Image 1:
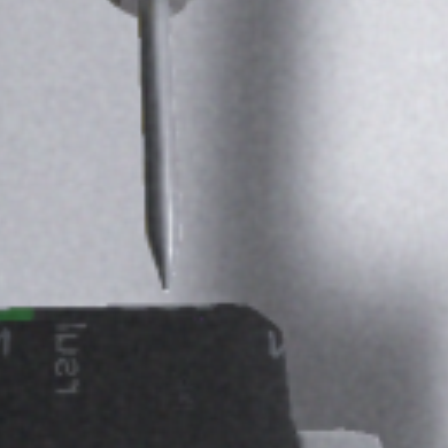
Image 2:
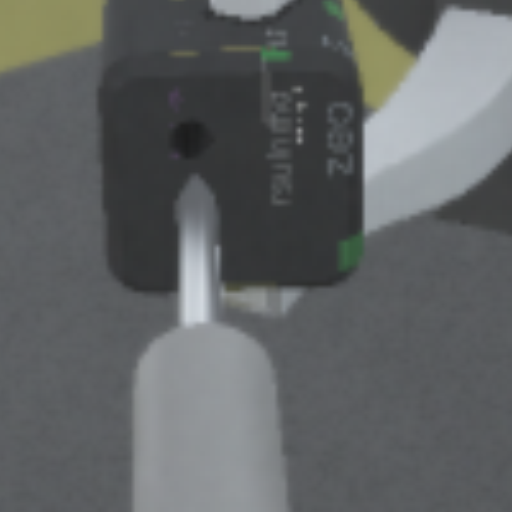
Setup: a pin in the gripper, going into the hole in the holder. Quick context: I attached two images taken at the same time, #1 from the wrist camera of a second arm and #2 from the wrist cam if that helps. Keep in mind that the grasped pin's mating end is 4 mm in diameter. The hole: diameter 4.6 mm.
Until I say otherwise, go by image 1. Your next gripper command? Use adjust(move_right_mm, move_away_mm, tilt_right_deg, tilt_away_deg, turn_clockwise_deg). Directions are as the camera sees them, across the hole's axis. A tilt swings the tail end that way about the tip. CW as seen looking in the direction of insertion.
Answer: adjust(0.2, 0.3, 0, 0, 0)

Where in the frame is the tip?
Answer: (166, 291)

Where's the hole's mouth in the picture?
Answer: (171, 374)

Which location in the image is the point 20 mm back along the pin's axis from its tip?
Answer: (158, 122)

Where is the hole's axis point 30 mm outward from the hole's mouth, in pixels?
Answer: (159, 112)

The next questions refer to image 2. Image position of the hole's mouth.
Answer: (191, 139)

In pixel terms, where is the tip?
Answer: (195, 176)

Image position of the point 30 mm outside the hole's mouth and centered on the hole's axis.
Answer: (196, 279)

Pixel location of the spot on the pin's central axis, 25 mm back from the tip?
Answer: (201, 299)

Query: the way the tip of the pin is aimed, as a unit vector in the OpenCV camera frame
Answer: [0.00, -0.29, 0.96]

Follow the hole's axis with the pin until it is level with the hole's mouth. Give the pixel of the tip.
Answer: (194, 141)

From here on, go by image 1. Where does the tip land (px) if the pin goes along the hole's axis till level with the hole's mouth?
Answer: (170, 372)
